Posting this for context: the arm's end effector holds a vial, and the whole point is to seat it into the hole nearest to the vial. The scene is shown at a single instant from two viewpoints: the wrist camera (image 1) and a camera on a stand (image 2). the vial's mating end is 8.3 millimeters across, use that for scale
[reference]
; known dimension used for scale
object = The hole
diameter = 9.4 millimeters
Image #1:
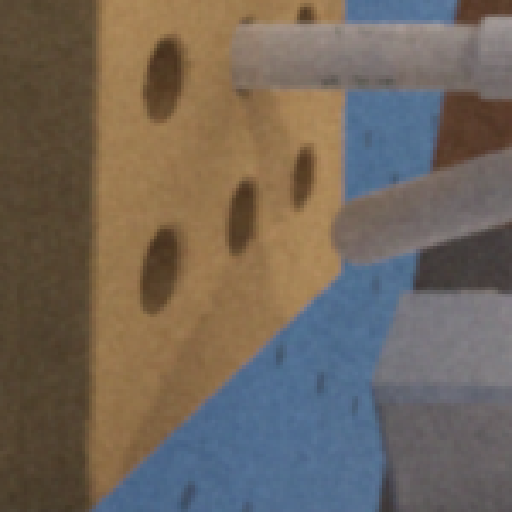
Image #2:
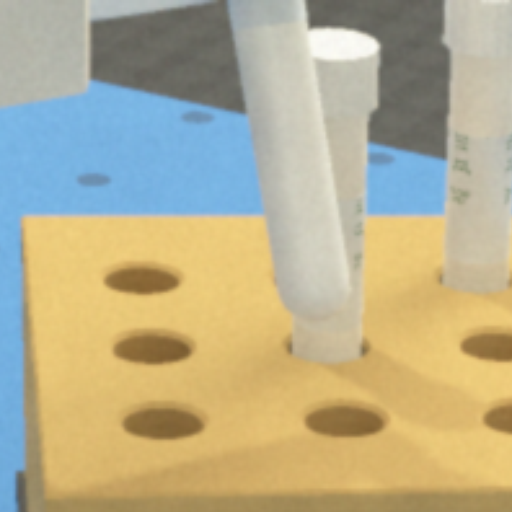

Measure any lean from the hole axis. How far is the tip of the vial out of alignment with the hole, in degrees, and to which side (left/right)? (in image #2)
11 degrees, right
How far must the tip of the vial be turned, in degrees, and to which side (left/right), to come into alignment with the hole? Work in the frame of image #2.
11 degrees, left
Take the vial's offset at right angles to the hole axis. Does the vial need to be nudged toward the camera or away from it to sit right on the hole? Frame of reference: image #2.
Away from it
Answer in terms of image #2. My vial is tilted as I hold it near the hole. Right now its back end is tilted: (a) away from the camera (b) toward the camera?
a
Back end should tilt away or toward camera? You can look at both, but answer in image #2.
toward
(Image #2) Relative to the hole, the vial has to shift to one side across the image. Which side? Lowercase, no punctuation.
right
